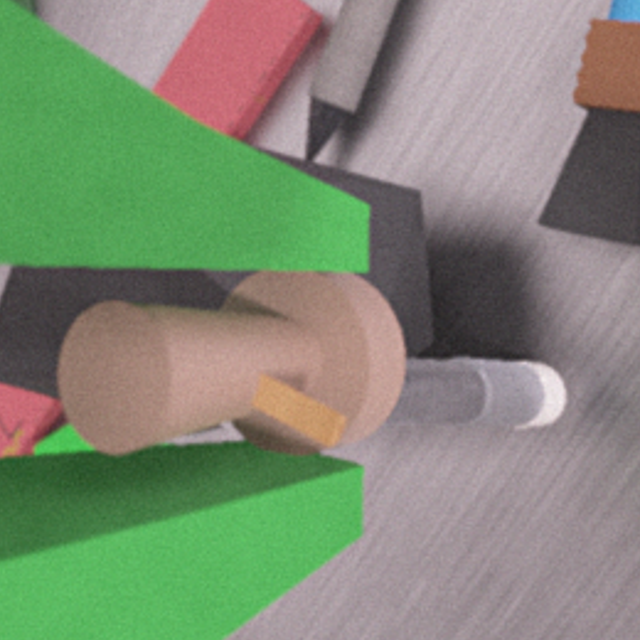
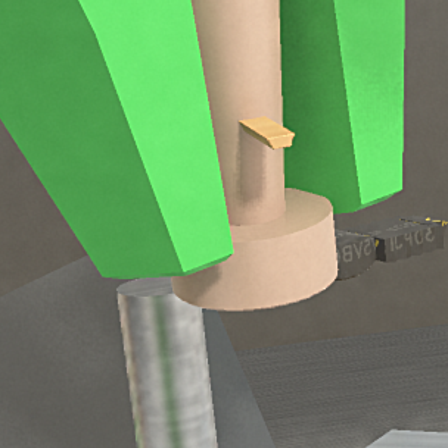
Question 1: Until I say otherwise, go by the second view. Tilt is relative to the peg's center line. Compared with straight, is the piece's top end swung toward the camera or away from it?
The top end is swung toward the camera.
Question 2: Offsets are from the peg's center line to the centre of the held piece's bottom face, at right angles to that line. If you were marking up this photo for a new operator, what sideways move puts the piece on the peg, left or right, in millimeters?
Left, 11 mm
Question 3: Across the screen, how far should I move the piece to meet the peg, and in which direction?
11 mm to the left
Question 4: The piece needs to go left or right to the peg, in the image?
Left
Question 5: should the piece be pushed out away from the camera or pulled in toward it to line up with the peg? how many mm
pushed out away from the camera, 8 mm
